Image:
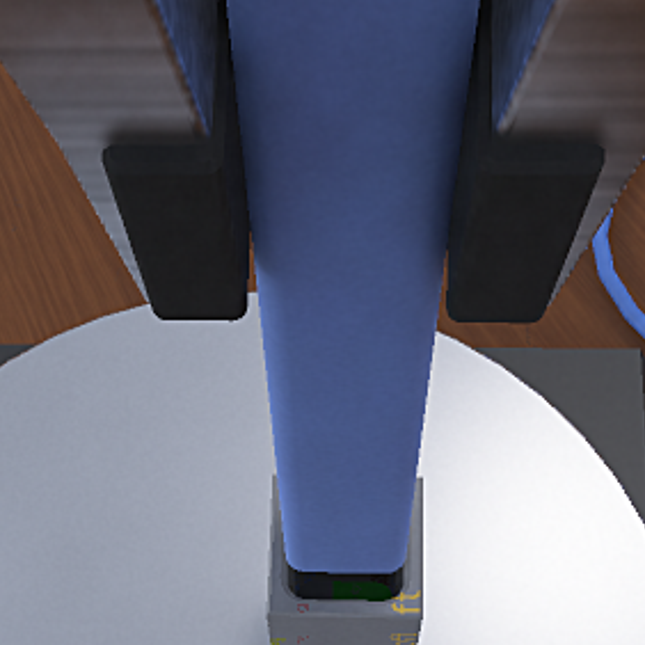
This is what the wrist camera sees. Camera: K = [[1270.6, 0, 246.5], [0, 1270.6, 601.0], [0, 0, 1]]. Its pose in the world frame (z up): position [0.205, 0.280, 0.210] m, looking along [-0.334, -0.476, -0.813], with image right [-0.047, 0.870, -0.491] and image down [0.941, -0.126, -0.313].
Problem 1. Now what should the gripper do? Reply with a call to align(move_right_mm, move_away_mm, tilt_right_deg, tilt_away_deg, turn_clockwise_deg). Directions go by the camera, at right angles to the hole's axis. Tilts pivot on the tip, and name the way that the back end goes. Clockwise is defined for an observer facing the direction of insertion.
align(0.0, 0.1, 0, 0, 0)
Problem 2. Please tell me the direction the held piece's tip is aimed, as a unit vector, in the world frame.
[0.00, -0.43, -0.90]
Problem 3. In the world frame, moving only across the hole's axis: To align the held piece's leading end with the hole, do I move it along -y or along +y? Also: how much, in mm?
0 mm
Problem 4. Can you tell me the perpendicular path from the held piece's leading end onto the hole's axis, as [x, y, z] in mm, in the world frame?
[-0.1, 0.0, 0.0]
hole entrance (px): [345, 543]
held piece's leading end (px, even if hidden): [346, 520]
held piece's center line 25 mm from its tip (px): [347, 418]
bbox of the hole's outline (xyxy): [285, 489, 404, 599]
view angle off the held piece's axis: 23.4°
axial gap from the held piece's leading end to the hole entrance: 7 mm
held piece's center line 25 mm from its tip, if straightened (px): [348, 418]
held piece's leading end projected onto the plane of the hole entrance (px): [345, 544]
